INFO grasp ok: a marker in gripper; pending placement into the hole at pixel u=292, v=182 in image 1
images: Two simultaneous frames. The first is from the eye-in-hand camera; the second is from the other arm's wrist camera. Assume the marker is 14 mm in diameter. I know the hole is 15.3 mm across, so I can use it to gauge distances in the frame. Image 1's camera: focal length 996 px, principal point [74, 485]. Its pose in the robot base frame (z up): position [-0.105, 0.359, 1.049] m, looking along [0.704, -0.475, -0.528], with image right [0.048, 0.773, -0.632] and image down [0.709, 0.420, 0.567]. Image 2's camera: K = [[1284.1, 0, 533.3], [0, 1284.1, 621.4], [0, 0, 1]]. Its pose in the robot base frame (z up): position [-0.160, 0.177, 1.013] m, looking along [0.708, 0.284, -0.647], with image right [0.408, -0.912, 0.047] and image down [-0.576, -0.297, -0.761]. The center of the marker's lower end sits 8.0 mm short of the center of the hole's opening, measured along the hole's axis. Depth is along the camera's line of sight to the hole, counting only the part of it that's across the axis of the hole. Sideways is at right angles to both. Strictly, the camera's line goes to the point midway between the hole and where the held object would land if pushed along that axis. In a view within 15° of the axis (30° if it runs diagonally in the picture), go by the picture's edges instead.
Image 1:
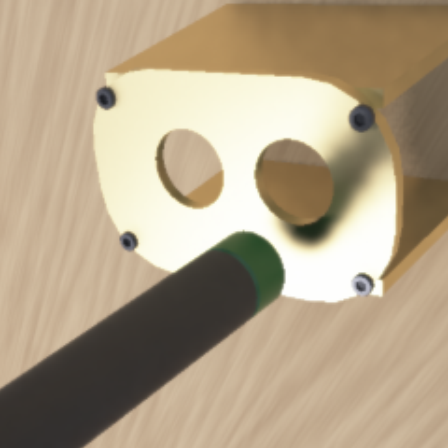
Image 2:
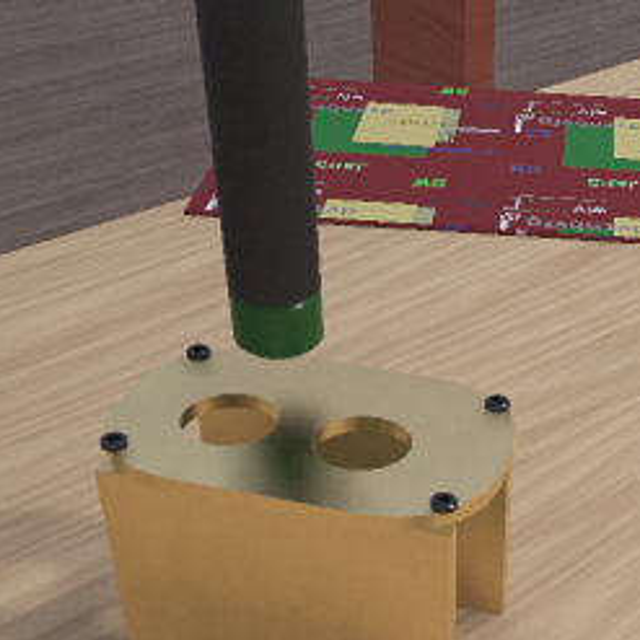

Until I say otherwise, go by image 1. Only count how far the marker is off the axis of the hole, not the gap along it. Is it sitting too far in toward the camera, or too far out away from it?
Too far out away from it
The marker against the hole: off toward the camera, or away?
away
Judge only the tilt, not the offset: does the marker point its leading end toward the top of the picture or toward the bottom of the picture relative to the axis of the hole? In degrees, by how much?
3° down
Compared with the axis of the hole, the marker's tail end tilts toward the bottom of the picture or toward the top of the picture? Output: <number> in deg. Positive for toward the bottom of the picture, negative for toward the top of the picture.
-3
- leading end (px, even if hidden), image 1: [254, 266]
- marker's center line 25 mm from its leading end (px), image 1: [167, 328]
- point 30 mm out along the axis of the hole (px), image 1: [192, 261]
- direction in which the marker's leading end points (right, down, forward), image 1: [0.66, -0.52, 0.54]
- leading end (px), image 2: [279, 339]
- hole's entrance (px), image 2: [230, 418]
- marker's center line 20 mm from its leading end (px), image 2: [268, 219]
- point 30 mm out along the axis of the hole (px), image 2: [207, 232]
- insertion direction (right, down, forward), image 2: [-0.05, 0.76, 0.65]
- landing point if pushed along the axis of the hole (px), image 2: [283, 384]
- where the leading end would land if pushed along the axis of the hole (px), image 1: [278, 246]
